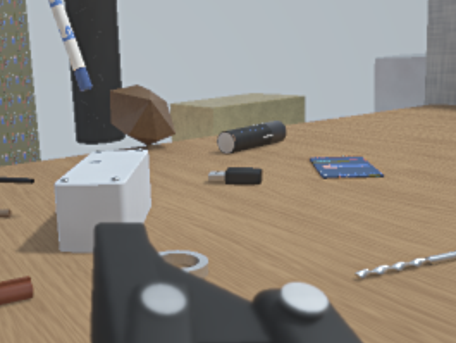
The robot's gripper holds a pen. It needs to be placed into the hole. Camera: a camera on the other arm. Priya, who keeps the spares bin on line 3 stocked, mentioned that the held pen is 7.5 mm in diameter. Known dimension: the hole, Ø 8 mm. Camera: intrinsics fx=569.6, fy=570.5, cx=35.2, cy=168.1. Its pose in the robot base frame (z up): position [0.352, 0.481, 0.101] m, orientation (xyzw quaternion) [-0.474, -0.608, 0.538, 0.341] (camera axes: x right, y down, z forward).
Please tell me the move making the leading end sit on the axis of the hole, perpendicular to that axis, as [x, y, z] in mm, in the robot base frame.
[9.8, 3.6, 0.0]
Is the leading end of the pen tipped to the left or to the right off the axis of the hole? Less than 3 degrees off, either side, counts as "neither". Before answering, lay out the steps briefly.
Leading end at (86, 89)
50 mm back along its center line: (58, 11)
If it were straight, that would be at (80, 4)
The difference has a component of 22.1 px to the left
At about 1.68 px/mm, that's 22.1 / 1.68 = 13.2 mm
Its top leans asin(13.2 / 50) = 15° that way, so its leading end points to the right
So: Right
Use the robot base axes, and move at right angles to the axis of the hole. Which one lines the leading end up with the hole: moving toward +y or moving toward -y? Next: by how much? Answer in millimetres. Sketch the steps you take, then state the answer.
Move to the right ≈ 1.2 mm, along [-0.24, 0.97, 0.00]
Move further from the camera ≈ -10.4 mm, along [-0.97, -0.24, 0.00]
y: 1.2 × 0.97 + -10.4 × -0.24 = 3.7 mm
So: +y, 3.7 mm
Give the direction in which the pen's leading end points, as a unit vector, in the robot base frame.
[0.09, 0.29, -0.95]
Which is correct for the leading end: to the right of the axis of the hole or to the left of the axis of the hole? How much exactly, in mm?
Left, 1.2 mm
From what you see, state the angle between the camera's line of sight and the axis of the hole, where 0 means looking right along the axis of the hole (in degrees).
79 degrees
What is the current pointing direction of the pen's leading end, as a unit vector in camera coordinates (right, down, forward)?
[0.34, 0.94, 0.00]
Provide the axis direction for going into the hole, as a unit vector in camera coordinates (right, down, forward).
[0.09, 0.98, 0.19]
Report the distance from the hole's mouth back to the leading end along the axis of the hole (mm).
42.6 mm
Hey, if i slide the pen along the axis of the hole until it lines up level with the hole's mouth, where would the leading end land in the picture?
(92, 158)
